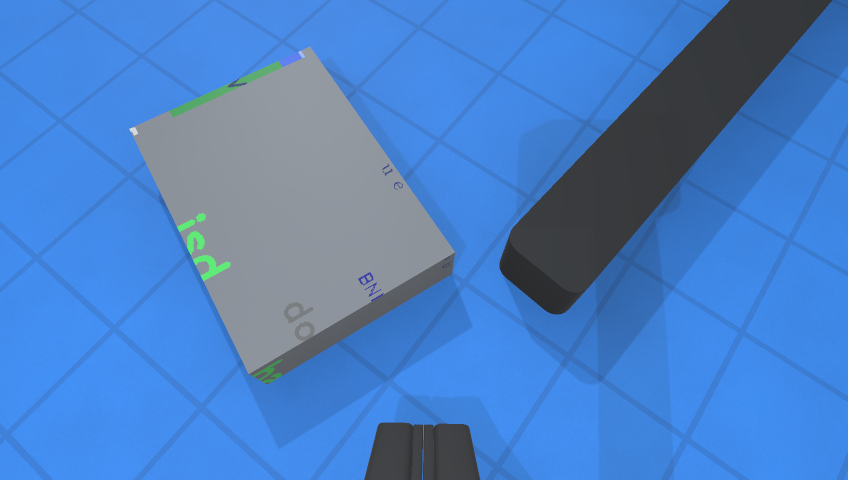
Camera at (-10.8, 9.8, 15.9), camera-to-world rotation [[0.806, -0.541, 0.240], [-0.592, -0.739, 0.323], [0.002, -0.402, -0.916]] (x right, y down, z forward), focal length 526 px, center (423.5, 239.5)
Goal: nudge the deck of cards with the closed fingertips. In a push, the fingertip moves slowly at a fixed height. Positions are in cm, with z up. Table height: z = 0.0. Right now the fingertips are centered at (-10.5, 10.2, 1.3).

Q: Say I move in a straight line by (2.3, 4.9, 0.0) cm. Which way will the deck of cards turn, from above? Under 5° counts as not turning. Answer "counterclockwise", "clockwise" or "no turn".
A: counterclockwise

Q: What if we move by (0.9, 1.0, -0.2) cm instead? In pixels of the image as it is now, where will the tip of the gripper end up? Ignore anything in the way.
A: (427, 395)

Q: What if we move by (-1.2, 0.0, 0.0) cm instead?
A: (385, 478)

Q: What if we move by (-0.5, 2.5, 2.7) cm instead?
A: (337, 361)
